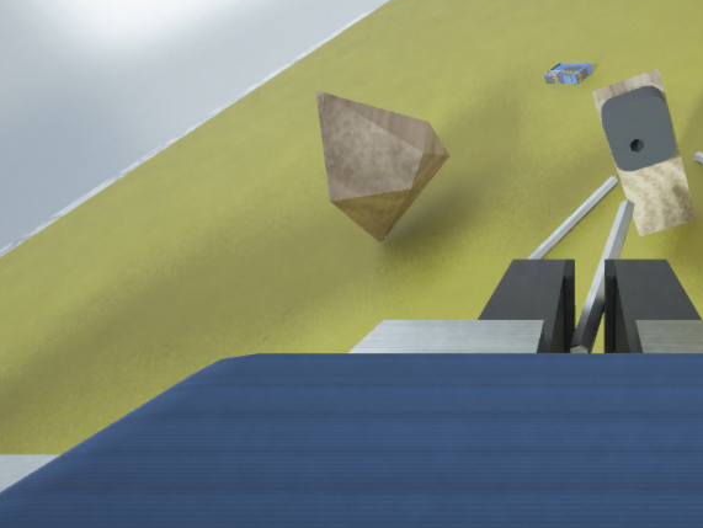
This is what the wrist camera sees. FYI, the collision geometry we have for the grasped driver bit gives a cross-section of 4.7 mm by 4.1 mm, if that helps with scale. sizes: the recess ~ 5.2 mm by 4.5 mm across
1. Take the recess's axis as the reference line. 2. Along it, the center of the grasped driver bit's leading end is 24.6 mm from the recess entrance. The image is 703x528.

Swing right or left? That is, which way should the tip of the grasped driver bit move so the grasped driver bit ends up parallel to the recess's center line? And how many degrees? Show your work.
Tip at (627, 206)
50 mm back along its center line: (600, 289)
If it were straight, that would be at (645, 317)
The difference has a component of 38.0 px left
At about 4.22 px/mm, that's 38.0 / 4.22 = 9.0 mm
Its rear end leans asin(9.0 / 50) = 10° that way, so its tip points right
=> Left, 10°
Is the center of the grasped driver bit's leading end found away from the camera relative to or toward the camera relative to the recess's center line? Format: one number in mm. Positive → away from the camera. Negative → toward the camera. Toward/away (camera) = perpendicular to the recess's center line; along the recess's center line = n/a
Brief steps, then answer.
Tip at (627, 206), recess at (637, 145)
Gap along the axis ≈ 24.6 mm
Pushed straight in, it lands at (621, 167)
Its miss has a component of 18.6 px away from the camera
Scale that way ≈ 2.69 px/mm
Offset = 18.6 / 2.69 = 6.9 mm
=> 6.9
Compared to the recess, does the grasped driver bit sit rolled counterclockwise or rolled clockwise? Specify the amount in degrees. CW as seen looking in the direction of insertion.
Clockwise, 19°
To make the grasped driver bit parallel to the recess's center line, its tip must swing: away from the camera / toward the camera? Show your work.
Tip at (627, 206)
50 mm back along its center line: (600, 289)
If it were straight, that would be at (645, 317)
The difference has a component of 29.8 px toward the camera
At about 3.14 px/mm, that's 29.8 / 3.14 = 9.5 mm
Its rear end leans asin(9.5 / 50) = 11° that way, so its tip points away from the camera
=> Toward
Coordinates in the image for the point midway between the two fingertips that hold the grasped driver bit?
(589, 307)
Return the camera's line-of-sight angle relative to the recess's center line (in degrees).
27°
